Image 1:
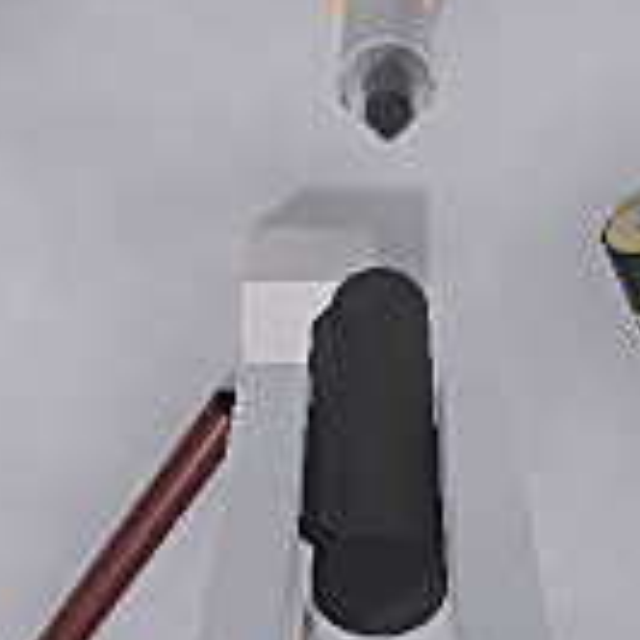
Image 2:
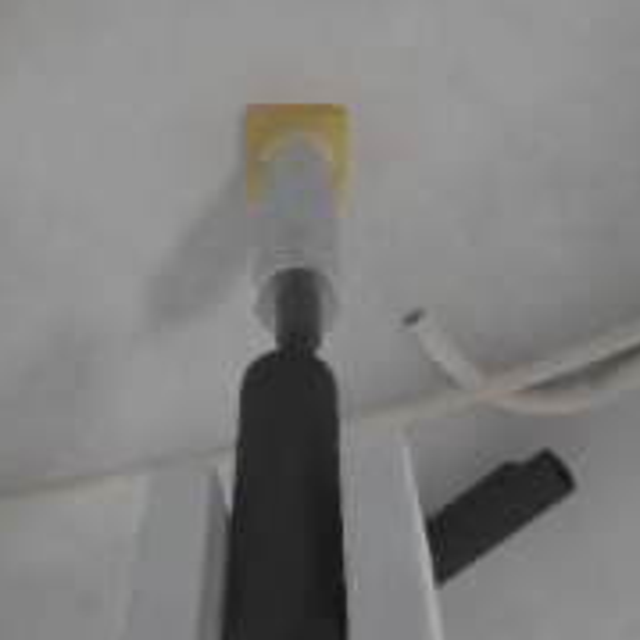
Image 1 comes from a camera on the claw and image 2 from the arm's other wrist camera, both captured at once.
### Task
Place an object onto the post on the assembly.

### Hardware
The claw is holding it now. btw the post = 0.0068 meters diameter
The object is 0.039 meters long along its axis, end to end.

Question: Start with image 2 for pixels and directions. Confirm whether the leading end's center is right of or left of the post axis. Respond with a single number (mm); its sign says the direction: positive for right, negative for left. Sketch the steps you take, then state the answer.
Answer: Leading end at (288, 388), post at (299, 368)
Gap along the axis ≈ 21.2 mm
Pushed straight on, it lands at (288, 291)
Its miss has a component of 9.9 px left
Scale that way ≈ 7.85 px/mm
Offset = 9.9 / 7.85 = 1.3 mm
Answer: -1.3
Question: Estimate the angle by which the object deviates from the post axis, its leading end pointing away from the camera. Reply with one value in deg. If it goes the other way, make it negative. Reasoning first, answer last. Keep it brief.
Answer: If it were straight, the object would be seen about 34° from end-on
It's seen about 33° from end-on
Its tail end leans 34 - 33 = 1° toward the camera, so its leading end points away from the camera
Answer: 1
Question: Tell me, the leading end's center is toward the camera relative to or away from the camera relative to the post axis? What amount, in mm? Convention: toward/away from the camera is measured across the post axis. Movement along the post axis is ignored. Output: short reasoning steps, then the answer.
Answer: Image 2: leading end at (288, 388), post at (299, 368)
Image 1: leading end at (379, 309), post at (388, 133)
Let g be the gap along the axis, d the offset away from image 2's camera, and s the offset to the right in image 2
s ≈ -1.3 mm
In image 2 it looks 2.2 mm out along the axis: 0.55 g + 0.83 d + 0.01 s = 2.2
In image 1 it looks 18.7 mm out along the axis: 0.39 g - 0.9 d - 0.22 s = 18.7
Solving: g = 21.1 mm, d = -11.3 mm
Answer: toward, 11.3 mm
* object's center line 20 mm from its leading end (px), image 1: (378, 426)
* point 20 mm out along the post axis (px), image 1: (390, 207)
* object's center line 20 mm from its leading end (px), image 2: (288, 506)
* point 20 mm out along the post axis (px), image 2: (300, 465)
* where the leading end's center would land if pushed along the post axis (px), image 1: (378, 219)
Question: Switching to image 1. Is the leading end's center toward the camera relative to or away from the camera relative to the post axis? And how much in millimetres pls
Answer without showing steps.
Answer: away, 11.4 mm
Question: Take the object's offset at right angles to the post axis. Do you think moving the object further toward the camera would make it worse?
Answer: No
